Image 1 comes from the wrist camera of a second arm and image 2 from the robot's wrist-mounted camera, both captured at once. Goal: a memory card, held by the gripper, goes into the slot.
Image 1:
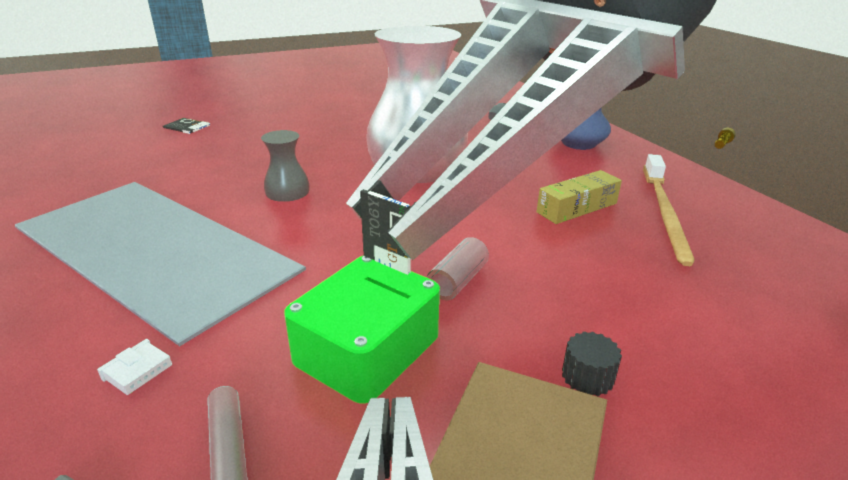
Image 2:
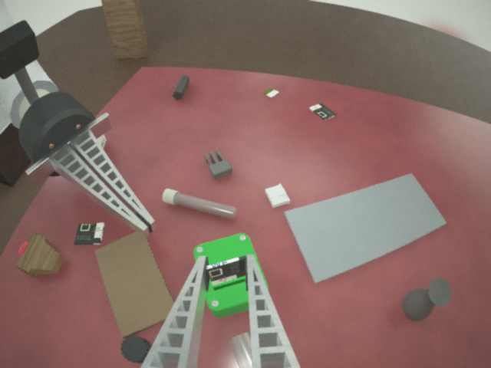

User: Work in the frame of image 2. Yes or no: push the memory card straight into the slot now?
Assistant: Yes. It's lined up and straight, so slide it straight in.
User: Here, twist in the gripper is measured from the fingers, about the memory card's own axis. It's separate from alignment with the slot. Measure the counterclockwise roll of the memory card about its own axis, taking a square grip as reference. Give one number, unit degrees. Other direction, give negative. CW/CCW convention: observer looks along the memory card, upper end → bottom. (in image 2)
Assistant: 16
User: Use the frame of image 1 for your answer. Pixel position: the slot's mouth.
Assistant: (387, 287)
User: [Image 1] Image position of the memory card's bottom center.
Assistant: (386, 264)
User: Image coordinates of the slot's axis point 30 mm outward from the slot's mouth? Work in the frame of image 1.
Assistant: (385, 228)
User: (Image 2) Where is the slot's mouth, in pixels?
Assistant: (229, 284)
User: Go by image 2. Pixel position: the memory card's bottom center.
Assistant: (228, 279)
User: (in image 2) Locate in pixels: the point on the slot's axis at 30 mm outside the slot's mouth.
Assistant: (226, 270)
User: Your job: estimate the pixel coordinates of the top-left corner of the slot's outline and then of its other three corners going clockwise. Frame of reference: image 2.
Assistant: (213, 287), (244, 278), (245, 281), (214, 290)
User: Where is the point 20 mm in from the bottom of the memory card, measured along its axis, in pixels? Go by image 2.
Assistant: (226, 269)
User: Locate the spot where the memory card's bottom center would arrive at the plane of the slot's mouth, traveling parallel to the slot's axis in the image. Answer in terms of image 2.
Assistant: (229, 284)
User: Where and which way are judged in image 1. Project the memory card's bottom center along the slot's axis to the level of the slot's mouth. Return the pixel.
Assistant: (387, 286)
